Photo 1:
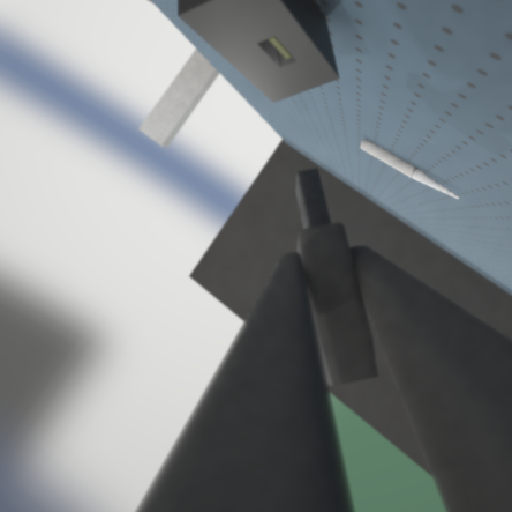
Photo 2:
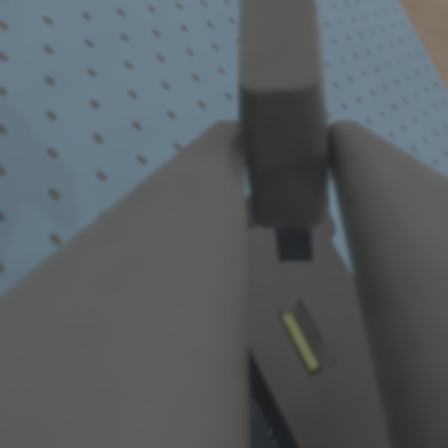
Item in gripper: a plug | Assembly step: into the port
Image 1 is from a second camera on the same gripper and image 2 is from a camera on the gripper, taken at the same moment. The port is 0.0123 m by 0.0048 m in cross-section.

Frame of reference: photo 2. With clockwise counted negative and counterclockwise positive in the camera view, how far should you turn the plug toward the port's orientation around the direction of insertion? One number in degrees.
+25.4°
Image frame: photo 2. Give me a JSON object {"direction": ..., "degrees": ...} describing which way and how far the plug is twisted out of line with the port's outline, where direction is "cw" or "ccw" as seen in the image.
{"direction": "cw", "degrees": 25.4}
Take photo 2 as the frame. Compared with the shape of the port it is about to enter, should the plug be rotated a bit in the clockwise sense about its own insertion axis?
No
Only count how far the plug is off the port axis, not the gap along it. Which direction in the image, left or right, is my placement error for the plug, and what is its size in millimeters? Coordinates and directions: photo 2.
Left, 2.5 mm
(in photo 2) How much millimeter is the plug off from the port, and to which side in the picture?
2.5 mm to the left
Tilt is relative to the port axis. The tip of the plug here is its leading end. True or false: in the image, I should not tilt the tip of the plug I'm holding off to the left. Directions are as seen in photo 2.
False
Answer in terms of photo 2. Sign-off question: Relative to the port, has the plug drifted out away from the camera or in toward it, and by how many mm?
Out away from the camera, 3.0 mm
